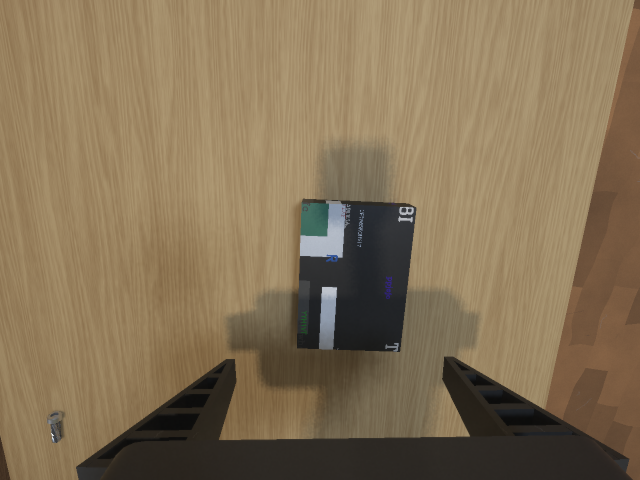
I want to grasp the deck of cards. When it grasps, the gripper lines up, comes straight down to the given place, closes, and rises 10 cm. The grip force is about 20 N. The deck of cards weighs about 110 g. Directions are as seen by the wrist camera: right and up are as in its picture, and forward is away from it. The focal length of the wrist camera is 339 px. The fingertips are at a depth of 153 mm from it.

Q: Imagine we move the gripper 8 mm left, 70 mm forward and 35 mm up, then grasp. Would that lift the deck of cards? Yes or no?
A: No

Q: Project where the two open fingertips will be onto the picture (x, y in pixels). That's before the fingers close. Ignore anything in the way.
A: [249, 276] and [392, 275]

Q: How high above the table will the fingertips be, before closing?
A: 11 mm

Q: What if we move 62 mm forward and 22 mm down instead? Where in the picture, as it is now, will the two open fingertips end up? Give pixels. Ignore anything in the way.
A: [260, 367] and [407, 365]

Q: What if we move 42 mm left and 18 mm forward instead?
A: [162, 356] and [348, 354]
